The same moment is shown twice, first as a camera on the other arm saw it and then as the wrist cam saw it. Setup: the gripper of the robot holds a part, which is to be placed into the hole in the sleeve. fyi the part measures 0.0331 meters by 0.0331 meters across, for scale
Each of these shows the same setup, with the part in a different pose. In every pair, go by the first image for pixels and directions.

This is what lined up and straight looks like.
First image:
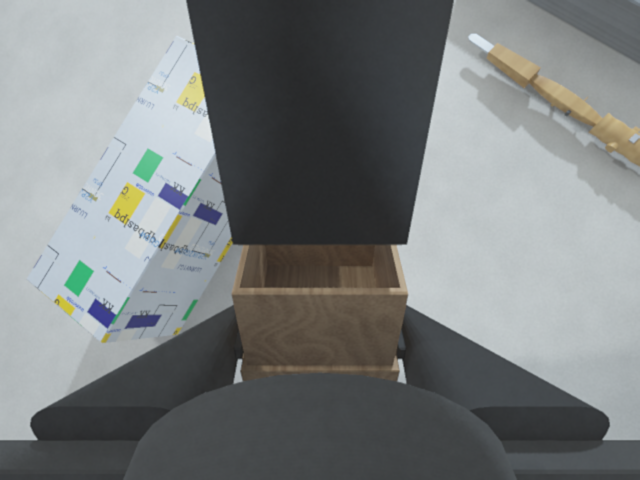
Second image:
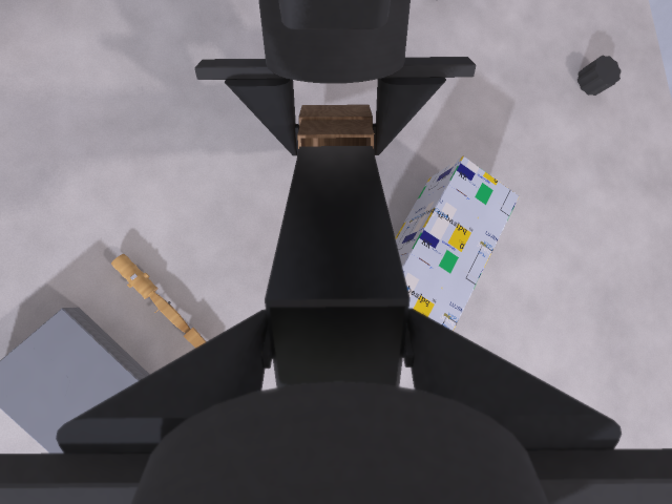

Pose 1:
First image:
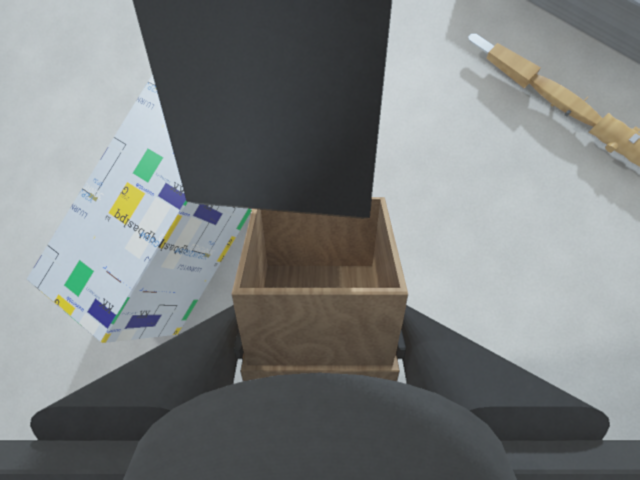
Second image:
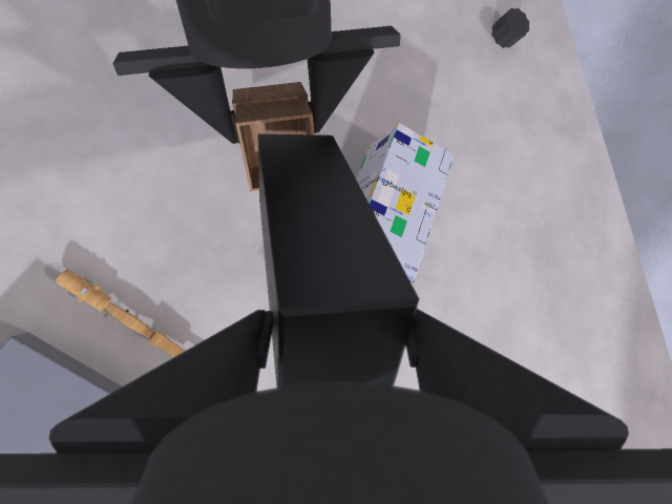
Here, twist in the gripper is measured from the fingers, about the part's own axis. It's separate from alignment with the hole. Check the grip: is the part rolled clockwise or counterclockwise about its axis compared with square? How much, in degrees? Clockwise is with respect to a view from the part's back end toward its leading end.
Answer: 6° clockwise
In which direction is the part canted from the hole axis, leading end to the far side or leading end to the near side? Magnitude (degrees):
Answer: 0°
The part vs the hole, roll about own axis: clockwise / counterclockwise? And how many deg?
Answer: 9° clockwise

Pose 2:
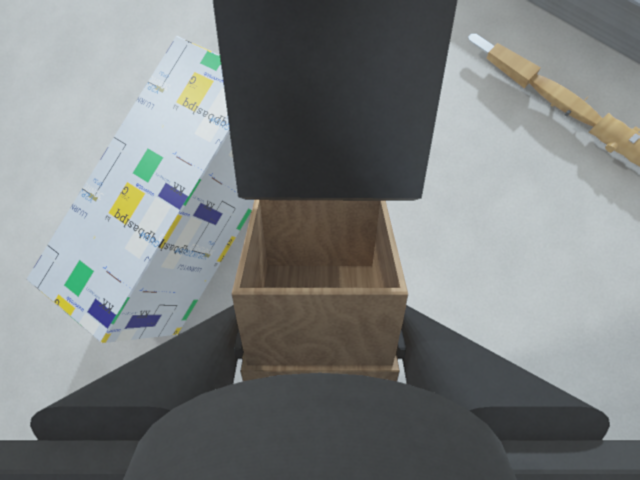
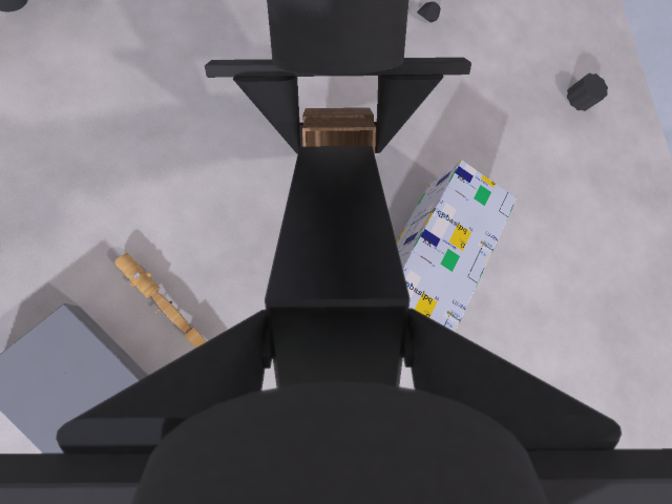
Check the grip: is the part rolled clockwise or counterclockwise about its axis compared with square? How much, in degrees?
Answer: 0°
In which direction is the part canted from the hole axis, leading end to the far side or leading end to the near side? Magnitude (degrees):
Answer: 5° to the near side
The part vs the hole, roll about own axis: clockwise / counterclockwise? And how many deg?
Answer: 0°
